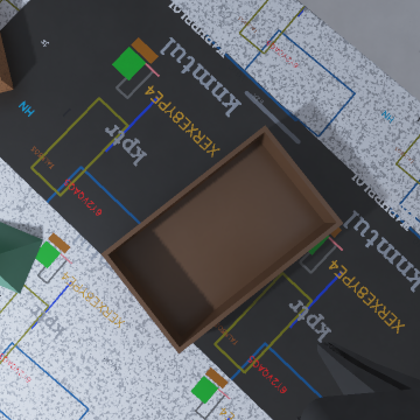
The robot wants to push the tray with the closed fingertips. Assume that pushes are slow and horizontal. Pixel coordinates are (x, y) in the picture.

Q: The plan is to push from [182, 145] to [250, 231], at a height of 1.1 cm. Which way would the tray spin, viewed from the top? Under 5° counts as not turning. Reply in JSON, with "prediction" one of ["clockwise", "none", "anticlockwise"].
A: {"prediction": "clockwise"}
